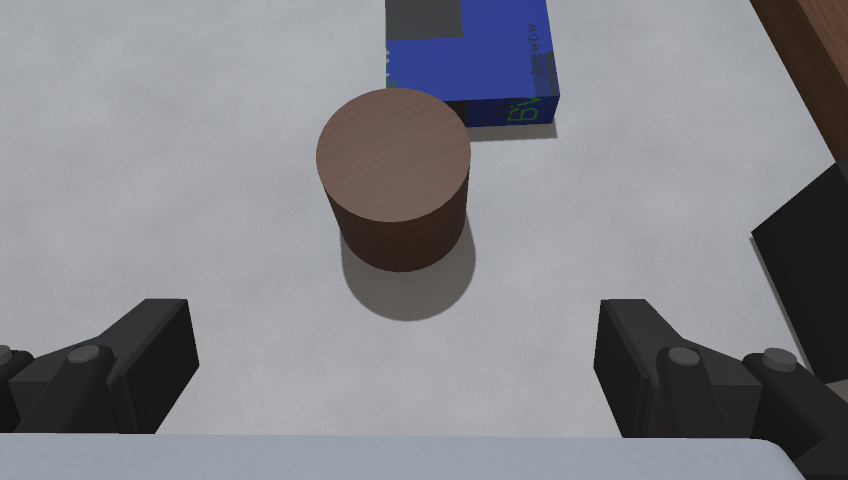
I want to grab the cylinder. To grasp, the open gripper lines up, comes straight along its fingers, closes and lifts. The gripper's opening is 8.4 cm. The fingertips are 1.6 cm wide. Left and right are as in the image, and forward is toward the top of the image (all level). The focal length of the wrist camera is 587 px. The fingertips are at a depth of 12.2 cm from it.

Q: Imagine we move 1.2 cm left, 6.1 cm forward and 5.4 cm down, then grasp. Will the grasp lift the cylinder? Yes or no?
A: Yes

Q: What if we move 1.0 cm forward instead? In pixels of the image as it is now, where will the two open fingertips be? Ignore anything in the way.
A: (201, 289) and (591, 289)

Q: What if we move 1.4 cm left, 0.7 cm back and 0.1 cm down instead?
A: (125, 366) and (532, 368)
